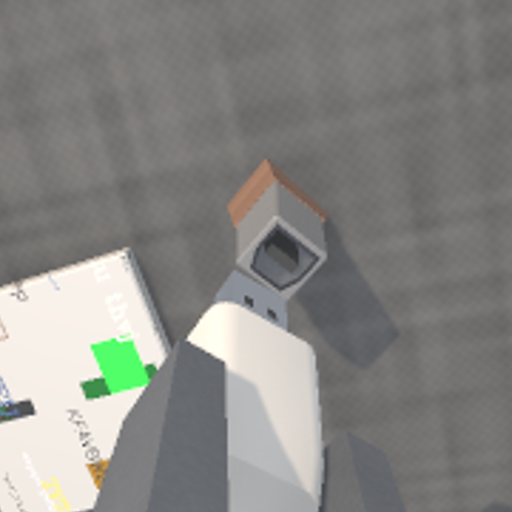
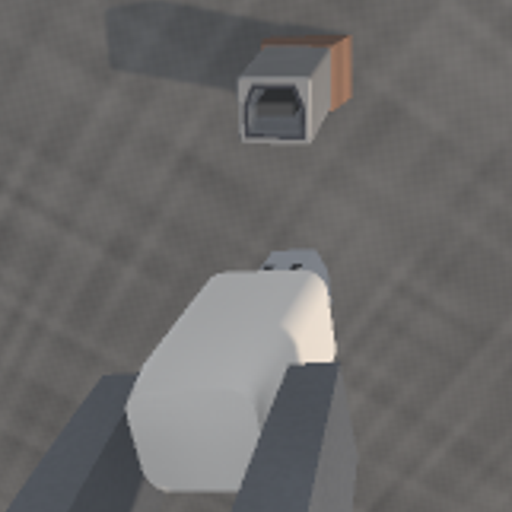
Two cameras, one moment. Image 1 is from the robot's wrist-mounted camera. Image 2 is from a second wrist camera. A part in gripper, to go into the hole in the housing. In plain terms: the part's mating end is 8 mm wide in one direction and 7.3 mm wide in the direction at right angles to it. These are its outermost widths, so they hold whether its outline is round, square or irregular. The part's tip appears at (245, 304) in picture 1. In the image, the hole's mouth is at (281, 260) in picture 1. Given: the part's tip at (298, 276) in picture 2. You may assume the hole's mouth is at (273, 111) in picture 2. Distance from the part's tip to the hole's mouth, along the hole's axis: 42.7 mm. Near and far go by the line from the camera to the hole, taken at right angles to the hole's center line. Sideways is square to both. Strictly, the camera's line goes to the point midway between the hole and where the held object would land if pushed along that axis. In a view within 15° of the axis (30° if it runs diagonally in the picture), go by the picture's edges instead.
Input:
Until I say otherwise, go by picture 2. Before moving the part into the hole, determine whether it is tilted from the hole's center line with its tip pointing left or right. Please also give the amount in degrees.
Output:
right, 5°
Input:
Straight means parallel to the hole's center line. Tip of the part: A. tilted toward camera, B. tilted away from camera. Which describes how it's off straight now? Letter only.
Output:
B
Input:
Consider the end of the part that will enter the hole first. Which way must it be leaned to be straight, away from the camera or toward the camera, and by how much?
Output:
Toward the camera, 2°
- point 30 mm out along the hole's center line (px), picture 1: (286, 343)
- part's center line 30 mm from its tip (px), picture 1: (242, 456)
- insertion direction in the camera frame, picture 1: [0.00, -0.61, 0.79]
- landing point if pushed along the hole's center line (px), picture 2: (352, 148)
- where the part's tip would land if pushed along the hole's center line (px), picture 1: (247, 188)
